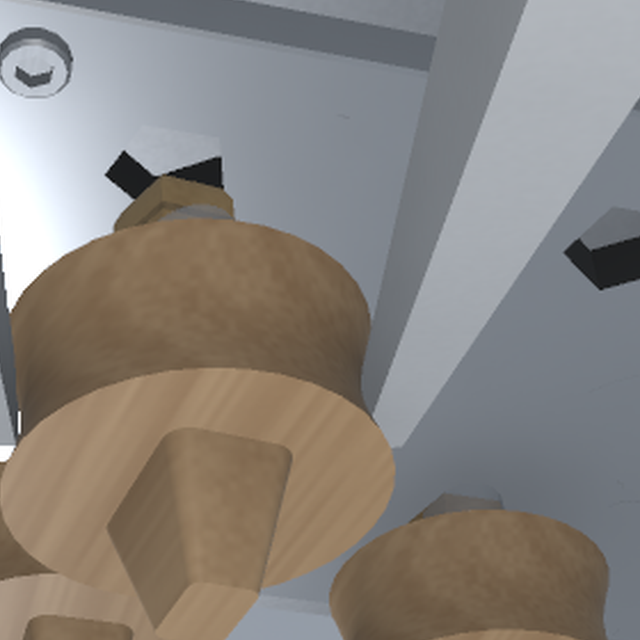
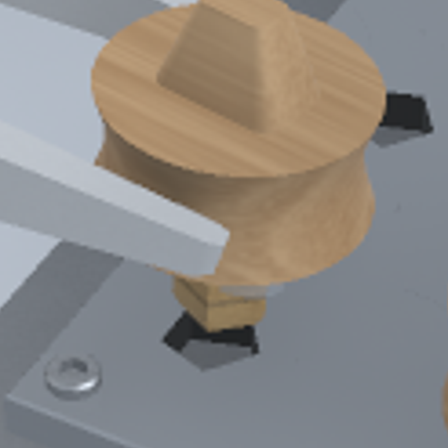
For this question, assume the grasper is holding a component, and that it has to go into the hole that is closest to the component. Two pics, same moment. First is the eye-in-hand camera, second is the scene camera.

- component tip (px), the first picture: (176, 211)
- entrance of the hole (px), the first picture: (169, 170)
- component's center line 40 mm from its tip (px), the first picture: (205, 605)
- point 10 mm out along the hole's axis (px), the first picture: (169, 250)
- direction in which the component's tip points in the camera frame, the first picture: [-0.05, -0.79, 0.61]
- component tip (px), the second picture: (222, 305)
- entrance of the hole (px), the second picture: (213, 336)
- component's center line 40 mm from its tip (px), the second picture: (243, 9)
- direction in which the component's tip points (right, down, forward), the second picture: [-0.02, 0.78, 0.63]
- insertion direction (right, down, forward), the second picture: [0.03, 0.76, 0.65]
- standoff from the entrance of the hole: 4.3 mm
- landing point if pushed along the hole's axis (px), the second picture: (222, 333)
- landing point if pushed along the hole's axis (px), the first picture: (176, 178)
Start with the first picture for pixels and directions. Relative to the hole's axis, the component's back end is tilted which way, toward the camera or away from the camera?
away
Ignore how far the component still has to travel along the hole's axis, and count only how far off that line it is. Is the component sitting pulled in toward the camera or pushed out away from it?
Pushed out away from the camera, 0.9 mm.
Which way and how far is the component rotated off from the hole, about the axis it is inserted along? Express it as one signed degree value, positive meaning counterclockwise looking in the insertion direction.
-9°
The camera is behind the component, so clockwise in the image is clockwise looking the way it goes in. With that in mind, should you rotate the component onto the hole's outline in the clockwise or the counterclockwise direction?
Rotate it in the counterclockwise direction.
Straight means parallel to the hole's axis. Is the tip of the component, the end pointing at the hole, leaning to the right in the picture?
No
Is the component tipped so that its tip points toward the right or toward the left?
Its tip points toward the left.
